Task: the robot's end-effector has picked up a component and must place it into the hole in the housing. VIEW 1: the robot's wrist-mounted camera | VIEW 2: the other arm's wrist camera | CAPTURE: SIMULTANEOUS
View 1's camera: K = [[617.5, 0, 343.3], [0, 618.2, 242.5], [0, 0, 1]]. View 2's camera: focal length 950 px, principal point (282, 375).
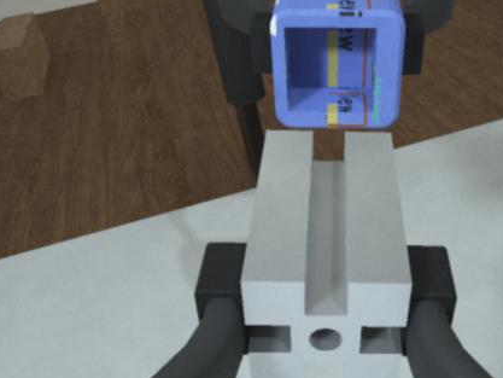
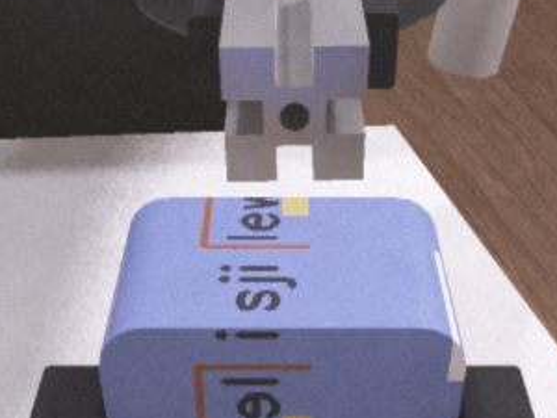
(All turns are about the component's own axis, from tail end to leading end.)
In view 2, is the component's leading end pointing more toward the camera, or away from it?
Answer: Toward
